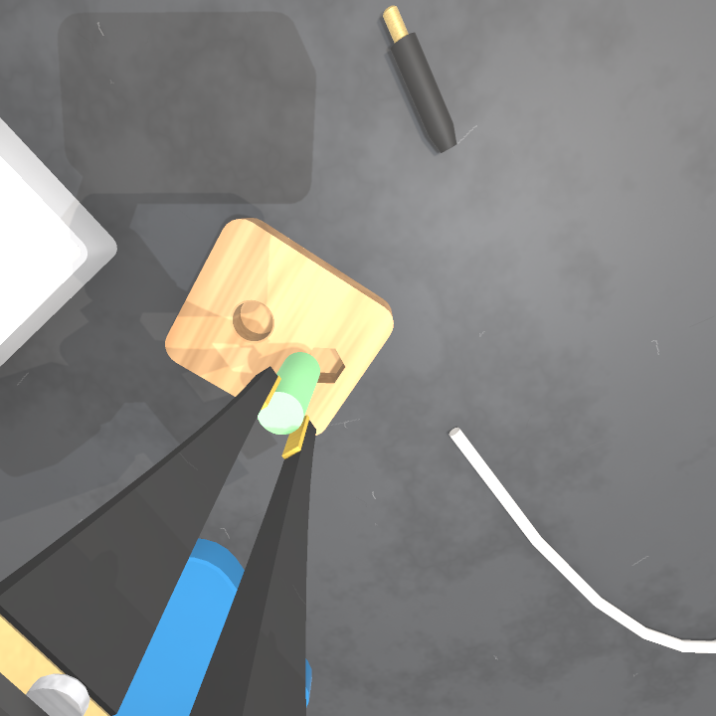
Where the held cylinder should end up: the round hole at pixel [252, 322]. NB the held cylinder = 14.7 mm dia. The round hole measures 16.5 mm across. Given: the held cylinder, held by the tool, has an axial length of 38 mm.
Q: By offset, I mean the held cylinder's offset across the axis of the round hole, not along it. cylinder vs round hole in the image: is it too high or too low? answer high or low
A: low
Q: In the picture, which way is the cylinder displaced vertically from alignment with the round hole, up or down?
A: Down
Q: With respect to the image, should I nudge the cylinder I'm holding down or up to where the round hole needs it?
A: up
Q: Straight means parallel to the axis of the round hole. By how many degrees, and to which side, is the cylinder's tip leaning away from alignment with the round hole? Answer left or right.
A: 2 degrees, right
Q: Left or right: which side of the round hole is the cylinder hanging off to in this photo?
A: right
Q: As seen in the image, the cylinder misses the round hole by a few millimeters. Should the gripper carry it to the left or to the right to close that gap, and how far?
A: To the left, 21 mm
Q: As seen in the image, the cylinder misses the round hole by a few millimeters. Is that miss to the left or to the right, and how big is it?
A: To the right, 21 mm
